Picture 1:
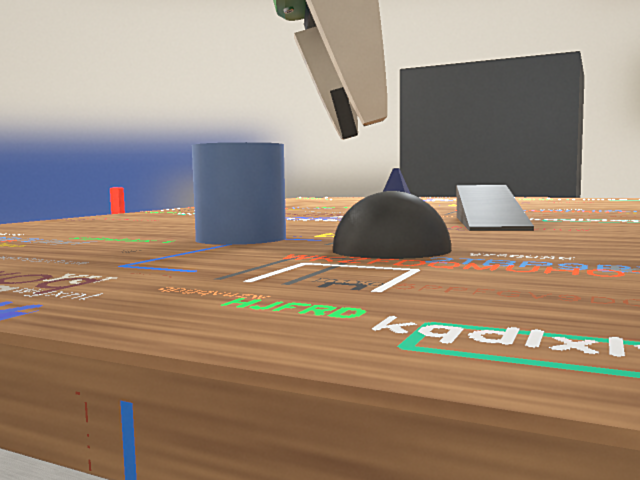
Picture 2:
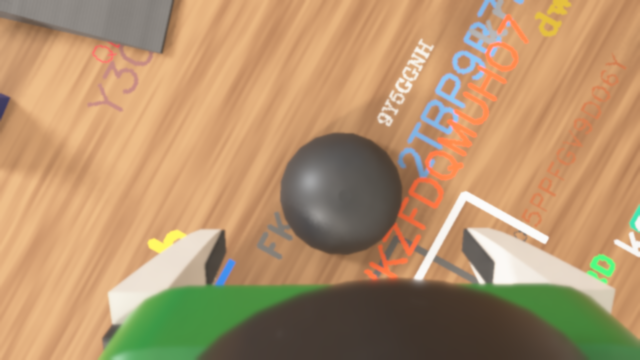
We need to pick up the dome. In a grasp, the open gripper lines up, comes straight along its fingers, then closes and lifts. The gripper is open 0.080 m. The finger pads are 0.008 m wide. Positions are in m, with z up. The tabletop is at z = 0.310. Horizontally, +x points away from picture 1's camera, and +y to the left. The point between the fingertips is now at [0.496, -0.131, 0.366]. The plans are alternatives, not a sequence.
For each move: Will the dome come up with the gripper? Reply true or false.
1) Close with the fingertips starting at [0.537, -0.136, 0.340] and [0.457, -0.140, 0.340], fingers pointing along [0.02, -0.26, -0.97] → false
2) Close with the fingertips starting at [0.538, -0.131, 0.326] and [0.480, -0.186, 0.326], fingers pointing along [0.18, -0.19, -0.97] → false
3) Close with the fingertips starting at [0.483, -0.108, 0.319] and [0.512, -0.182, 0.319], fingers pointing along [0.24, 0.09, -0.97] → true
